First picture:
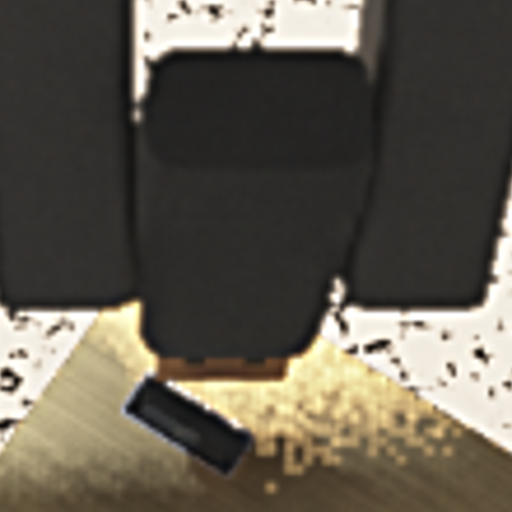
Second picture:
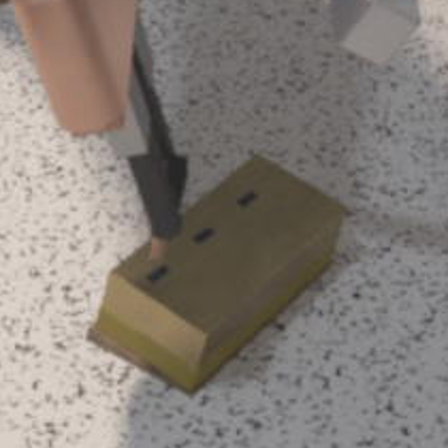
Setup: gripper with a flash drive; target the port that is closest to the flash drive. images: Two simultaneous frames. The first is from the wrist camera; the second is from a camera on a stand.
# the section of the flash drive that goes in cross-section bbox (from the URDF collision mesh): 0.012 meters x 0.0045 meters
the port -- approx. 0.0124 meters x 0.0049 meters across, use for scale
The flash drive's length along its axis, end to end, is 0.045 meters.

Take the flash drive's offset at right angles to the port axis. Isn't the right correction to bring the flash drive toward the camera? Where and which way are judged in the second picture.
Yes
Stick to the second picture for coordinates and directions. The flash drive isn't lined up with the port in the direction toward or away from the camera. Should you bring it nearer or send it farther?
Nearer
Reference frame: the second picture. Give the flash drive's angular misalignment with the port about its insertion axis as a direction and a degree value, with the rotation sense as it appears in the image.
anticlockwise 33 deg
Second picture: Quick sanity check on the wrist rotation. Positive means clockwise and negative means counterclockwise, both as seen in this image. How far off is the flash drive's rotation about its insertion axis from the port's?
-33°
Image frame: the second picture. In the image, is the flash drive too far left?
Yes
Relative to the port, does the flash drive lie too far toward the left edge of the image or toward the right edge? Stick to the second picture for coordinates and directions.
It lies too far toward the left edge.
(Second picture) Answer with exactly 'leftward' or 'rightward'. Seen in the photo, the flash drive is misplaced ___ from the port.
leftward
